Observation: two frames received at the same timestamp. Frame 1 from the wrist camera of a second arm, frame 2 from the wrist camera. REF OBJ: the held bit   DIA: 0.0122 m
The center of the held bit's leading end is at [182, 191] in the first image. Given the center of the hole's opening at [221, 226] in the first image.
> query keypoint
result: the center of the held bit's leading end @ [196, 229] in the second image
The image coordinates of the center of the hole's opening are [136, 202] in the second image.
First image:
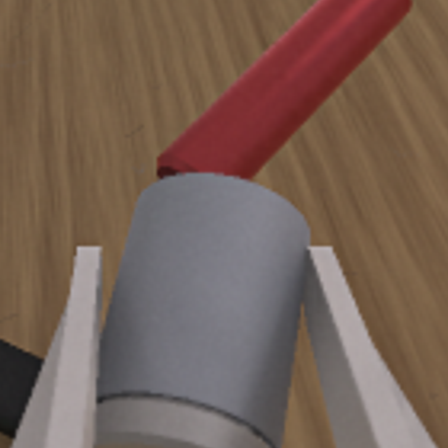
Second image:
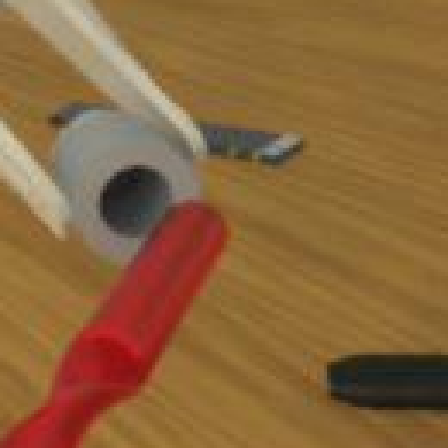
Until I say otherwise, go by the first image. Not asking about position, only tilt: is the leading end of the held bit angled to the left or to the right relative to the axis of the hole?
Left
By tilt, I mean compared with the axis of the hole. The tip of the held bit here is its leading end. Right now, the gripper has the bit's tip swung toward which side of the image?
Left
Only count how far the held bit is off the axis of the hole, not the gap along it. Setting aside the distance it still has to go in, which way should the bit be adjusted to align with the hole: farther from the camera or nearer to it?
Nearer
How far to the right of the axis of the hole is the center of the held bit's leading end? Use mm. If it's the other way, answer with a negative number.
-6.5
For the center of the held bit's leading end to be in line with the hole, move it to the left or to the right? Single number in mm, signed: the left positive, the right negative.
-6.5
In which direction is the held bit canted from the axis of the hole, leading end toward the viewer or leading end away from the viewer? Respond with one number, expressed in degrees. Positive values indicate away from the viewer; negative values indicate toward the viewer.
6
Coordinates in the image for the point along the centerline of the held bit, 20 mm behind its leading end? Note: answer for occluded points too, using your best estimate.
[265, 106]
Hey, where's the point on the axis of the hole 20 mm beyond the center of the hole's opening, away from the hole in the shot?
[244, 113]
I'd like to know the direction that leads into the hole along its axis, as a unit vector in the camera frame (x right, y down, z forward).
[-0.22, 0.72, -0.65]
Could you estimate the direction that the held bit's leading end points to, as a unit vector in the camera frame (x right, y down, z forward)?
[-0.67, 0.59, -0.45]
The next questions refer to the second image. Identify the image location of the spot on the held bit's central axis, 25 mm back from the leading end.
[158, 286]
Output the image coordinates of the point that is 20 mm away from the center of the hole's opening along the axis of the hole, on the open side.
[159, 229]
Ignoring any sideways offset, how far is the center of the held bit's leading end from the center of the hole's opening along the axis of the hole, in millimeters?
8.9 mm
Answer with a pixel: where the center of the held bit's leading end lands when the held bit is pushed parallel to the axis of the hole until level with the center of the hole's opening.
[184, 217]
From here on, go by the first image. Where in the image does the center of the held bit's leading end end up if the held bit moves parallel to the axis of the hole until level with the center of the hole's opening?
[170, 242]
